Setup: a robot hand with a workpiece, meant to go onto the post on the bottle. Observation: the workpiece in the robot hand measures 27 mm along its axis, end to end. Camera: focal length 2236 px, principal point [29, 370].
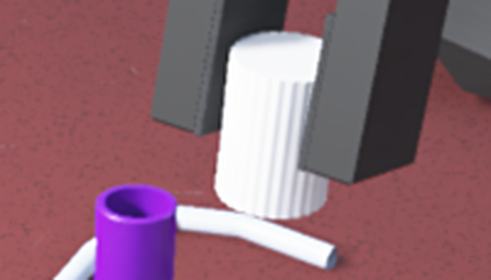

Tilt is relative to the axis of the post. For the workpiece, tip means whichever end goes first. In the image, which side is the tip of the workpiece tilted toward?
Left

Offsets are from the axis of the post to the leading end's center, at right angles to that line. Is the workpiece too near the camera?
No

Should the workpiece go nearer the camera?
Yes

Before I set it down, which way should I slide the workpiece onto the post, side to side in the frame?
Left

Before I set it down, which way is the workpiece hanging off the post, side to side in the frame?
Right
